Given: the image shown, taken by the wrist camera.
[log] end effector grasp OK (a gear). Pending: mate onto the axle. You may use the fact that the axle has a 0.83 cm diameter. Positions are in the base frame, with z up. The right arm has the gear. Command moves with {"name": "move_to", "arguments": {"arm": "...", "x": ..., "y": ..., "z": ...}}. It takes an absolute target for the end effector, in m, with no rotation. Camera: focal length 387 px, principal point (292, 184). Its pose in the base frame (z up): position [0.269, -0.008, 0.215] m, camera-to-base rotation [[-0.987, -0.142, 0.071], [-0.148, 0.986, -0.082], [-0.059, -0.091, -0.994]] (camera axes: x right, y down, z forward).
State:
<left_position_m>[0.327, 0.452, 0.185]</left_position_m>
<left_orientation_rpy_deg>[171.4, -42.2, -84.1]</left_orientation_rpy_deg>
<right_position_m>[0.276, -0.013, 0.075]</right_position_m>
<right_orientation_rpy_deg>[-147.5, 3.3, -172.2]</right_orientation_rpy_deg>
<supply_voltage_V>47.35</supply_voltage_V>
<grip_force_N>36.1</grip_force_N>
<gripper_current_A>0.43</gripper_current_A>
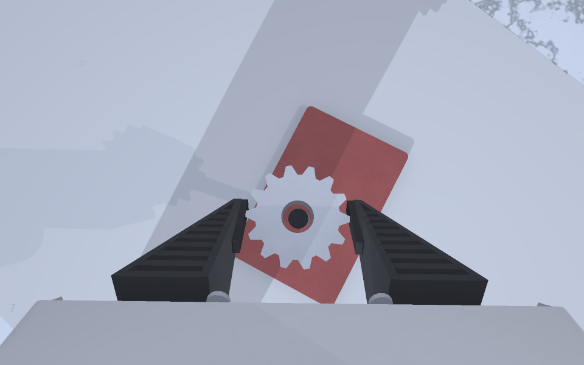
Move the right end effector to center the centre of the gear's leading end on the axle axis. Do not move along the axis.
{"name": "move_to", "arguments": {"arm": "right", "x": 0.276, "y": -0.013, "z": 0.075}}
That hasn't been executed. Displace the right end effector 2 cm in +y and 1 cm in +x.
{"name": "move_to", "arguments": {"arm": "right", "x": 0.286, "y": 0.007, "z": 0.075}}
